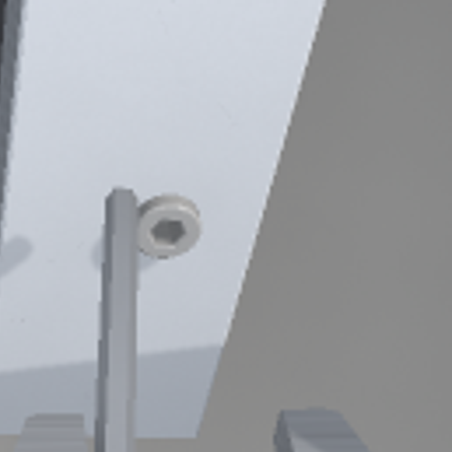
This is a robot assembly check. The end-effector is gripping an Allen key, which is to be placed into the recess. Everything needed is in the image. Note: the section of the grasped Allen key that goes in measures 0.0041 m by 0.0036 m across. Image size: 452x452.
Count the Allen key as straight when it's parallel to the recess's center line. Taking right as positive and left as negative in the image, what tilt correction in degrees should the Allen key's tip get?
-8°

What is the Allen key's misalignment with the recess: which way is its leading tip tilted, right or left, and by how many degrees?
Right, 8 degrees

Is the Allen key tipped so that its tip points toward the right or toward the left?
Its tip points toward the right.

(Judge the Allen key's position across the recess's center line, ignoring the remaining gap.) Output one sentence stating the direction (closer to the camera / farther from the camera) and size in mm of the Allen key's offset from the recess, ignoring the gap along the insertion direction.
The Allen key is 9.5 mm closer to the camera.

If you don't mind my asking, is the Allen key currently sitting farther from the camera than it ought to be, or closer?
closer

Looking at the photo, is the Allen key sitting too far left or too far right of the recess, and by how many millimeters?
Too far left, 4.7 mm
